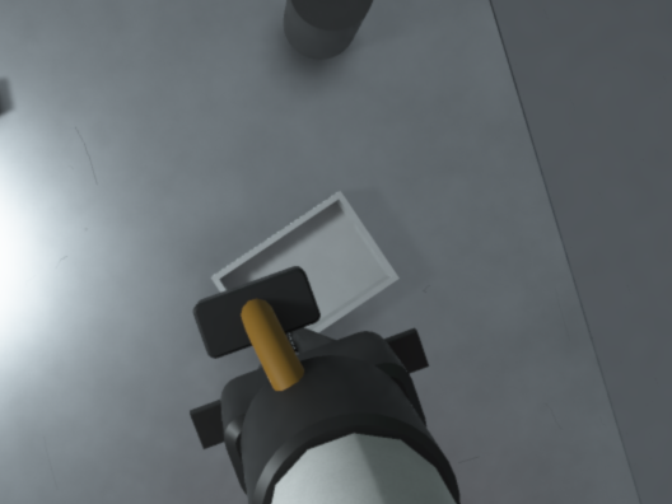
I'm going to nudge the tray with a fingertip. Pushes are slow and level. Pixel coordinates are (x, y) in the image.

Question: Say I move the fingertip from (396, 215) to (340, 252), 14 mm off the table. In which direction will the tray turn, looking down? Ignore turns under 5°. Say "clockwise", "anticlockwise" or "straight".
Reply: straight
